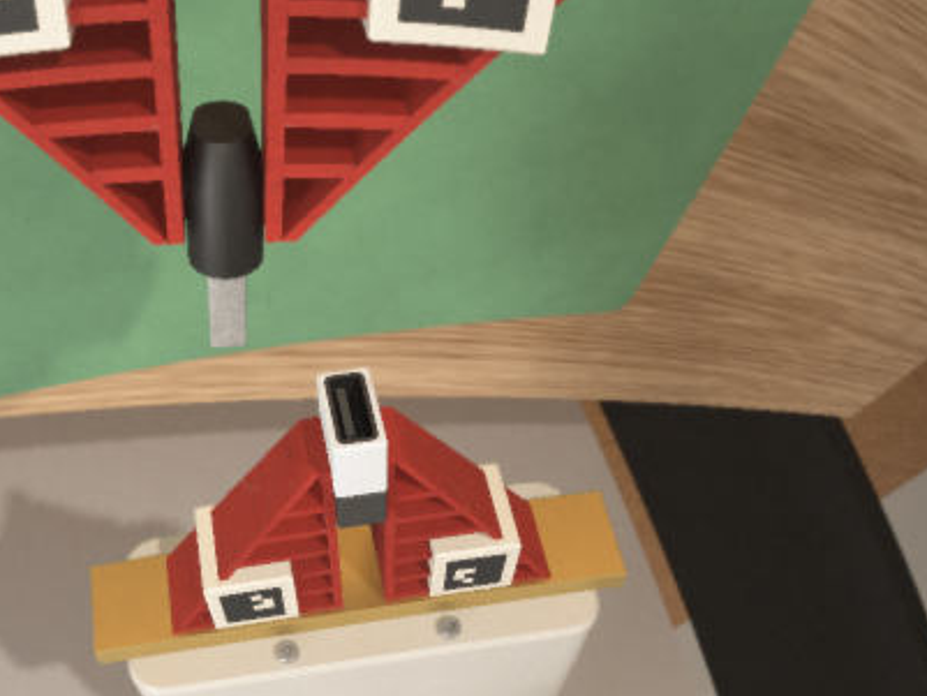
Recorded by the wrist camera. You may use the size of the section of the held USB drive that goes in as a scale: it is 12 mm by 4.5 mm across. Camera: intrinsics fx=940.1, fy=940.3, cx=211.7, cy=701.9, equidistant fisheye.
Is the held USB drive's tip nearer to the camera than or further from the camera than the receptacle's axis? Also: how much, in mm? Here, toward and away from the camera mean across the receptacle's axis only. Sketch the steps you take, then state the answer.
Tip at (226, 317), receptacle at (350, 407)
Gap along the axis ≈ 27.4 mm
Pushed straight in, it lands at (252, 438)
Its miss has a component of 19.8 px nearer to the camera
Scale that way ≈ 5.03 px/mm
Offset = 19.8 / 5.03 = 3.9 mm
Final answer: Nearer, 3.9 mm

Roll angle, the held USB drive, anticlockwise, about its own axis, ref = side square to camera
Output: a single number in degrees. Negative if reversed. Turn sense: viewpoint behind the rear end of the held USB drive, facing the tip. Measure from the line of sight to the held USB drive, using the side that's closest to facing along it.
1

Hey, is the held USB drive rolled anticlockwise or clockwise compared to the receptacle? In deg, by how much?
Clockwise, 4°

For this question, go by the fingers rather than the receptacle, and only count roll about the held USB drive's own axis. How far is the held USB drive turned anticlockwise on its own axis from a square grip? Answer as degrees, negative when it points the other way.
1

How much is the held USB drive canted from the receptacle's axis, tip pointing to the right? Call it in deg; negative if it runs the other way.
-7

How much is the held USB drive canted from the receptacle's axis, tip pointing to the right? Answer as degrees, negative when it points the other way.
-7

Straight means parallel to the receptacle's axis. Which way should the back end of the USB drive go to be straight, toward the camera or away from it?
Toward the camera, by 5°.

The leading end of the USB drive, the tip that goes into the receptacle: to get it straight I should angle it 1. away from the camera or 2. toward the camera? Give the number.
1

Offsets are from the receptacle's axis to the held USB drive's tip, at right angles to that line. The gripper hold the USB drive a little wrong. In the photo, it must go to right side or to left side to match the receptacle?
Right side

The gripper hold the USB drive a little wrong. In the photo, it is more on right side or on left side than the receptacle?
Left side

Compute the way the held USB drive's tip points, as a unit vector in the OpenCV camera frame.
[0.03, 0.44, 0.90]

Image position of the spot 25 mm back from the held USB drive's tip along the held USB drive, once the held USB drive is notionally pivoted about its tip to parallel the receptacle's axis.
(194, 170)

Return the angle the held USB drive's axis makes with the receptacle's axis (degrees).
9°

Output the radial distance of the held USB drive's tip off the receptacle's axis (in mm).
16.4 mm
